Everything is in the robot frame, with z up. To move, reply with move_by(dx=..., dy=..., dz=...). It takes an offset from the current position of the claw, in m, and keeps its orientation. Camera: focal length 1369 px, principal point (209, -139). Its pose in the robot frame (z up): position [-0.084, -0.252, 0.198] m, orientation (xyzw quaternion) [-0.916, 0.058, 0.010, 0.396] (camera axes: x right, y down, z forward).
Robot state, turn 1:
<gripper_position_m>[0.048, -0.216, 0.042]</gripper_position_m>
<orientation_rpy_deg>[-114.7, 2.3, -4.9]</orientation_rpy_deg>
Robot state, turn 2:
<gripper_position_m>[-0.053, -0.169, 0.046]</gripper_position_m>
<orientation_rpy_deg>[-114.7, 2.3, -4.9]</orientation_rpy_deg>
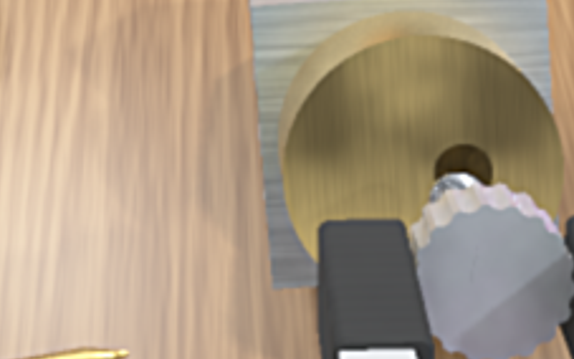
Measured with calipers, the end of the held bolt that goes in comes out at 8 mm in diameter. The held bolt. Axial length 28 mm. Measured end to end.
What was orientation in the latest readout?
[-114.7, 2.3, -4.9]
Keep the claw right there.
move_by(dx=0.000, dy=0.000, dz=0.000)
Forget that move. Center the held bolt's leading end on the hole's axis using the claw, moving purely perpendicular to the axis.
move_by(dx=0.003, dy=0.000, dz=0.000)
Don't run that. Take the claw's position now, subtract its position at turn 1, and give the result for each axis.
[-0.101, 0.047, 0.004]
